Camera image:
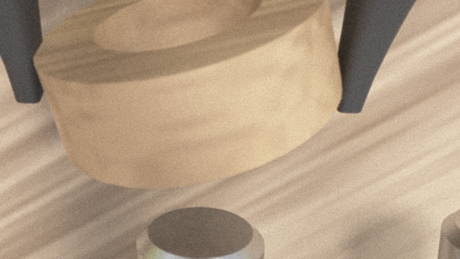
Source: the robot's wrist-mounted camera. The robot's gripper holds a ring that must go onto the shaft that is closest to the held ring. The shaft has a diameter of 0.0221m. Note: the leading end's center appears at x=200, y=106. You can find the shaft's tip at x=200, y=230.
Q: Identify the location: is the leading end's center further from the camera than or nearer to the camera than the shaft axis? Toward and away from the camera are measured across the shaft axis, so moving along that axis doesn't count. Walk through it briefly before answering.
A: Leading end at x=200, y=106, shaft at x=200, y=230
Gap along the axis ≈ 20.2 mm
Pushed straight on, it lands at x=199, y=213
Its miss has a component of 17.4 px further from the camera
Scale that way ≈ 2.7 px/mm
Offset = 17.4 / 2.7 = 6.4 mm
=> further
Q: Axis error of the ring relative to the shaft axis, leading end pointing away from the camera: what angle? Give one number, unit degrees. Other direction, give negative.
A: 9
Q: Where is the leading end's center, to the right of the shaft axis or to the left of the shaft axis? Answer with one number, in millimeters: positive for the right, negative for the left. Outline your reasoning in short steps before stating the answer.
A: Leading end at x=200, y=106, shaft at x=200, y=230
Gap along the axis ≈ 20.2 mm
Pushed straight on, it lands at x=199, y=213
Its miss has a component of 0.7 px to the left
Scale that way ≈ 5.68 px/mm
Offset = 0.7 / 5.68 = 0.1 mm
=> -0.1
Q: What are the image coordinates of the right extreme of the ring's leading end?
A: x=339, y=79
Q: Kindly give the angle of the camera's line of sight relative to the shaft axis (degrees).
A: 62 deg
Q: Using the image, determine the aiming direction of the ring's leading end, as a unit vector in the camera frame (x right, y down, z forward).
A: [0.23, 0.88, 0.40]
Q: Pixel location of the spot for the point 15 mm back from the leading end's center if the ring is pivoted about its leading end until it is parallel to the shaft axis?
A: x=201, y=20
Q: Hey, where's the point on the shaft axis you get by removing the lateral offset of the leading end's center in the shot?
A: x=201, y=119
